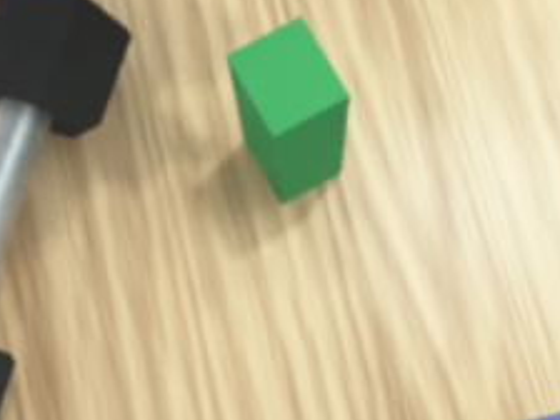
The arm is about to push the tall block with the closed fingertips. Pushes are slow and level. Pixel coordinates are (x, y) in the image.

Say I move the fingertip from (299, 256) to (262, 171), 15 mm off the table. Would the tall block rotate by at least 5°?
Yes.
